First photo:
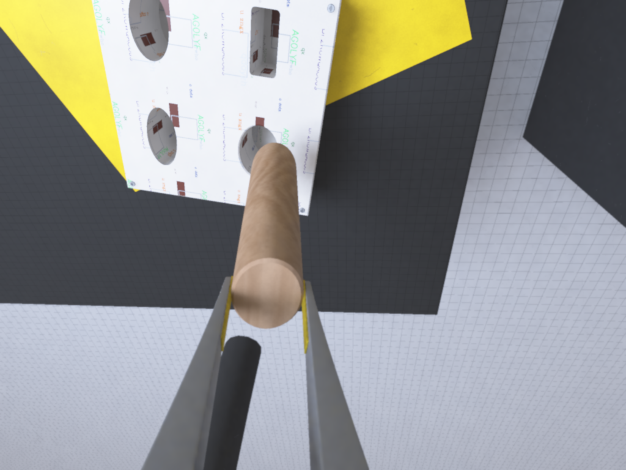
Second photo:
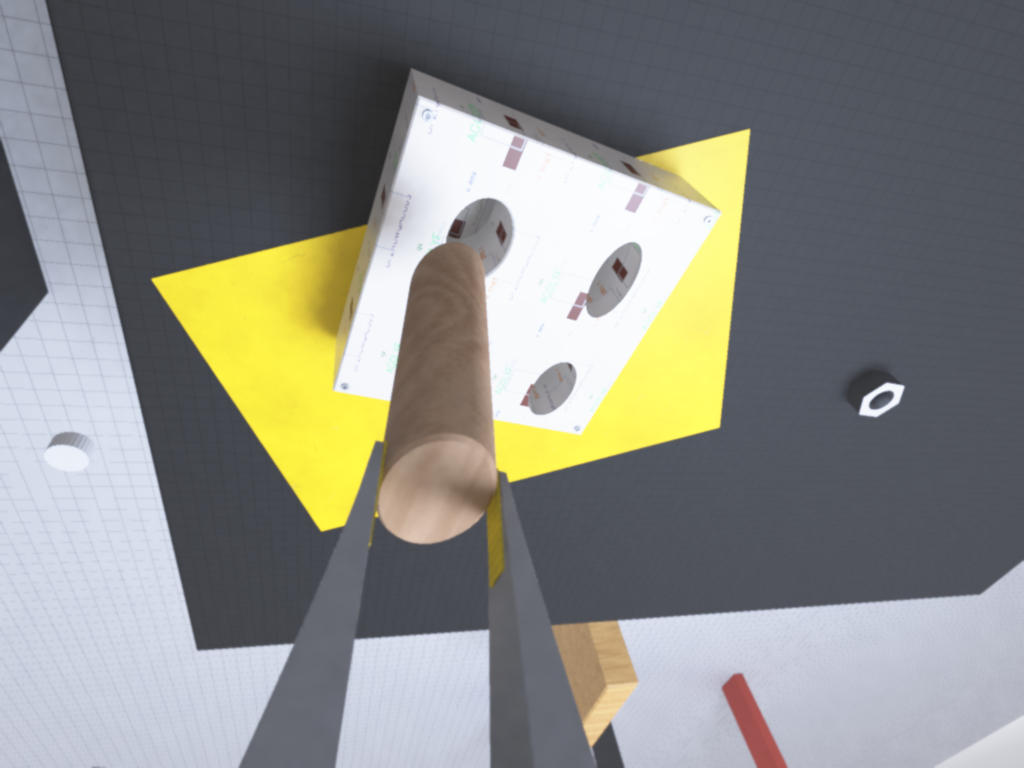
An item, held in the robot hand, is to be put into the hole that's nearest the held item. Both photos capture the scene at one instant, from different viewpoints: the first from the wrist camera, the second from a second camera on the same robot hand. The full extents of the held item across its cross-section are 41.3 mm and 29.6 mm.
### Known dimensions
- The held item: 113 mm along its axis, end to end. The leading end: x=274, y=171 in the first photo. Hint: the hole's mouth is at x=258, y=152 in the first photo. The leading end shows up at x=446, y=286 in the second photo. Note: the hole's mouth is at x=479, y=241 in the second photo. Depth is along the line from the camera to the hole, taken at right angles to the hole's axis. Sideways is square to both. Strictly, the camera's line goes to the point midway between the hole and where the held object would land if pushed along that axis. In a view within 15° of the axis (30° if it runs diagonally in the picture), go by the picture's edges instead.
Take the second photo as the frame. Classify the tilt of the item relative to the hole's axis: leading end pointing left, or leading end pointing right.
Right
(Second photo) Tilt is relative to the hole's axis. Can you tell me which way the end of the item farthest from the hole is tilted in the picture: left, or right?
Left
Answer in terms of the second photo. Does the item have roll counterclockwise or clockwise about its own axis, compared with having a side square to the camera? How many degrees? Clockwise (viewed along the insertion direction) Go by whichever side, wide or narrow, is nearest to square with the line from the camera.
15.7° clockwise
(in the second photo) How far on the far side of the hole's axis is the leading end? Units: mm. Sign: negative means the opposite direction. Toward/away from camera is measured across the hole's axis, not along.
-4.4
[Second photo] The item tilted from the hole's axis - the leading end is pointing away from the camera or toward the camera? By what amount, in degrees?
4.6° away
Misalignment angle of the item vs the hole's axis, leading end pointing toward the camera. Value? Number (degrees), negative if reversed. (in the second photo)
-4.6
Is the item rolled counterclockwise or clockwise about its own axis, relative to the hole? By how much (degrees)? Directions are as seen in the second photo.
0.2° counterclockwise
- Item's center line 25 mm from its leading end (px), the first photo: x=273, y=190
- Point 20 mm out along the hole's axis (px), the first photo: x=253, y=163
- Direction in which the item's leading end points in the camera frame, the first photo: [-0.05, -0.60, 0.80]
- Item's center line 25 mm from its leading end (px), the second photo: x=445, y=317
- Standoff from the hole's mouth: 39.5 mm
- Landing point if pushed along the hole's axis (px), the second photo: x=437, y=243
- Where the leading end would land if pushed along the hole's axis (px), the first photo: x=282, y=148
